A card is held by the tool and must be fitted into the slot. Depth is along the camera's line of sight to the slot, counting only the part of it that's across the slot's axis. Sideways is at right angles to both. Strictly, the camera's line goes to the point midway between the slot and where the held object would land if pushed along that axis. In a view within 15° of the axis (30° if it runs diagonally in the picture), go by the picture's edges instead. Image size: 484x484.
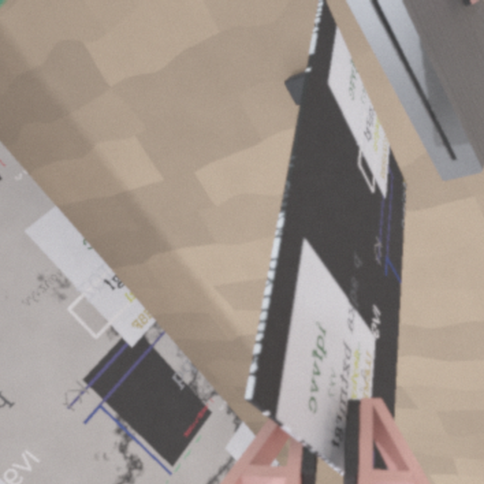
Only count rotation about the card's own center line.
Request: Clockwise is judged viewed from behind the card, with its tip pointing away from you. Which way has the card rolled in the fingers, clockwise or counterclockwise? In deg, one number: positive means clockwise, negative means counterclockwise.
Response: -24
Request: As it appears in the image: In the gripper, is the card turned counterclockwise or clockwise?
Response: Counterclockwise
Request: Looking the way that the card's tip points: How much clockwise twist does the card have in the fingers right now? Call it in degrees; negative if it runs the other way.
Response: -24
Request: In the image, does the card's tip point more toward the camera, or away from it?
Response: Away
